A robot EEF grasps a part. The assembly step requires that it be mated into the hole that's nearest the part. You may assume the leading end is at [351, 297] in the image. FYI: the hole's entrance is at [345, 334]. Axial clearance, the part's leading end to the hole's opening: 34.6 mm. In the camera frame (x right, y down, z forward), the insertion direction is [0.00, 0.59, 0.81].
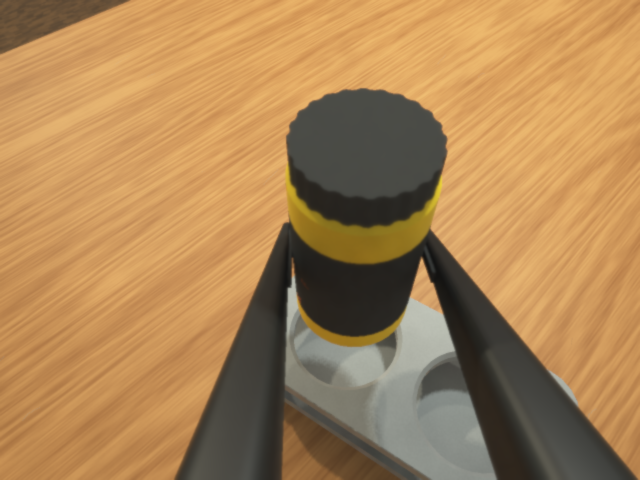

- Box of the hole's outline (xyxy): [293, 288, 398, 385]
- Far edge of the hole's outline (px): [350, 288]
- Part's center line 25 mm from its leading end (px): [354, 266]
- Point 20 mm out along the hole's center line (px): [347, 315]
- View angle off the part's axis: 29.2°
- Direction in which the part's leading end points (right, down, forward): [0.01, 0.59, 0.81]
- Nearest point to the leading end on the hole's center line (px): [348, 299]
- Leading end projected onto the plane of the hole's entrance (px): [348, 332]
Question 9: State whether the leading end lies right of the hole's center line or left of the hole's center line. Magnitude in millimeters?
1.0 mm right
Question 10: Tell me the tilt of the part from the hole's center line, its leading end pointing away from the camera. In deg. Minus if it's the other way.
0.0
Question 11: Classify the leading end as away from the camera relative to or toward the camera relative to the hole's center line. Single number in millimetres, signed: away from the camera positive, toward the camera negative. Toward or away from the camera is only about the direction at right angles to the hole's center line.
1.0
